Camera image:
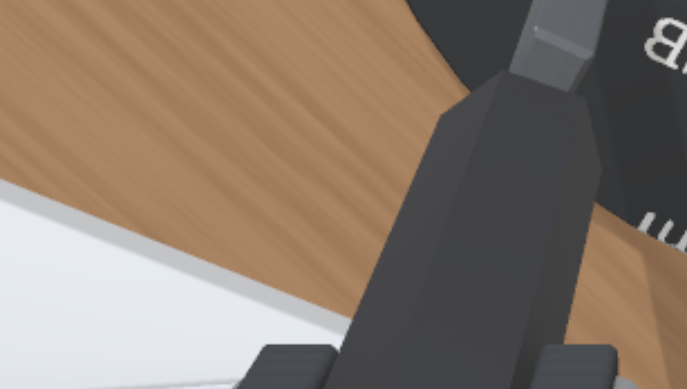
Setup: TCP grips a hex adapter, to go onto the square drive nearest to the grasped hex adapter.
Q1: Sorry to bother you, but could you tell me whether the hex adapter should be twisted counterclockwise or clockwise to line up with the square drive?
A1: Clockwise
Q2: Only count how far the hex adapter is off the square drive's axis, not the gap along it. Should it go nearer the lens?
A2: Yes
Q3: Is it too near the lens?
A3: No
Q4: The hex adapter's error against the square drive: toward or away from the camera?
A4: Away
